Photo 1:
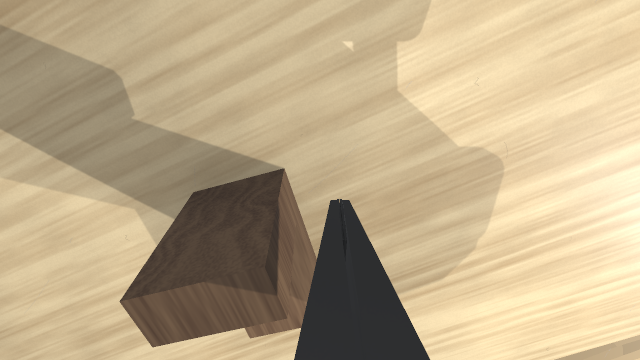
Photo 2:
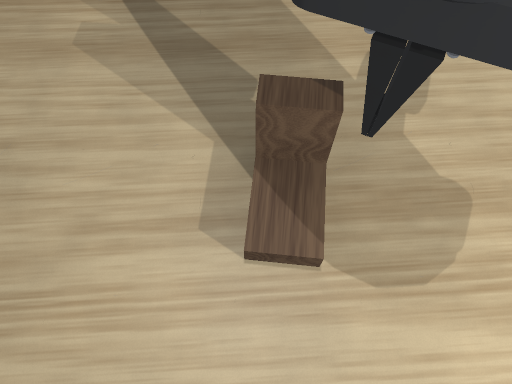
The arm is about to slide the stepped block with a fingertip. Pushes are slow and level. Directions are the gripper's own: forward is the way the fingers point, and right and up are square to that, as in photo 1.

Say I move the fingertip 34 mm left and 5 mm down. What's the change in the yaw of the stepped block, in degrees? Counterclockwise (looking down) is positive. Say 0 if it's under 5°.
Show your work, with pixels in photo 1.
The push goes from [338, 217] to [249, 226].
In photo 1, it goes mostly left.
The center of mass is at [250, 257]. Projected to the push's height, it's at [243, 286].
The push's line passes above the center of mass.
Pushing left, above the center of mass, turns it counterclockwise.
Answer: 21

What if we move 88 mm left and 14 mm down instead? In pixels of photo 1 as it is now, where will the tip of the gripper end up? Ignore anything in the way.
[109, 243]

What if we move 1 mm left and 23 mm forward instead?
[334, 185]
